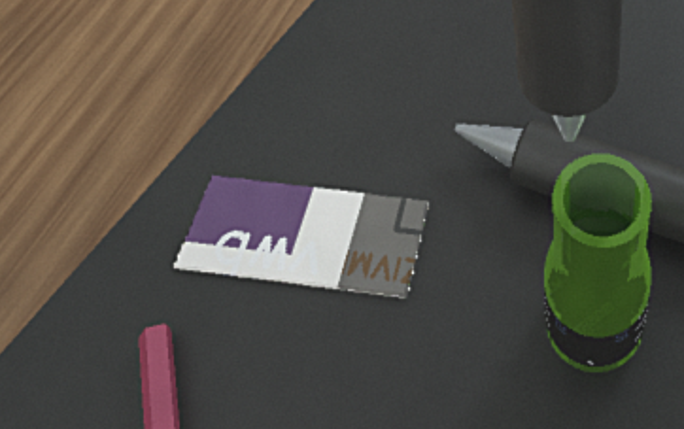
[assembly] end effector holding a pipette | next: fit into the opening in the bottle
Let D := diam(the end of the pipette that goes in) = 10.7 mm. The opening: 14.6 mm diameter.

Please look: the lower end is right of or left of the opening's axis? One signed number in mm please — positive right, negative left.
-6.3
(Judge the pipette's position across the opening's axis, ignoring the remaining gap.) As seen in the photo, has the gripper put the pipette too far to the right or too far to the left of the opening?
It has put it too far to the left.
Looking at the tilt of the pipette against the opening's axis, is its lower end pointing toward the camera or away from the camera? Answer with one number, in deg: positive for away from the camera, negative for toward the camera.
-2
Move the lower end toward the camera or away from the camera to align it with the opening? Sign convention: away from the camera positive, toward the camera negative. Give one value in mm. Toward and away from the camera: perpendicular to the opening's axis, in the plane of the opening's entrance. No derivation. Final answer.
-3.7
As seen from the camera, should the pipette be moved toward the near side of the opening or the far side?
near
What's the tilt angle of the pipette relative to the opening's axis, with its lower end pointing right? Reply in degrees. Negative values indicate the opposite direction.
+1
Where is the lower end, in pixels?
(569, 136)
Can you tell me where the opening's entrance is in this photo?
(601, 198)
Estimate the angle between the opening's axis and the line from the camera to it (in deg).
26°
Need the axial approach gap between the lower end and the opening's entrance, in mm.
15.6 mm
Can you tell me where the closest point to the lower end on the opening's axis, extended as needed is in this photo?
(604, 157)
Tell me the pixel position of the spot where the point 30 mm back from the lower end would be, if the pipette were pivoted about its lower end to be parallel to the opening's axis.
(570, 38)
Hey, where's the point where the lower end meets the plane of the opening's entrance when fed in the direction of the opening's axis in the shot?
(569, 178)
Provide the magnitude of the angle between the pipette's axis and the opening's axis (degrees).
2°
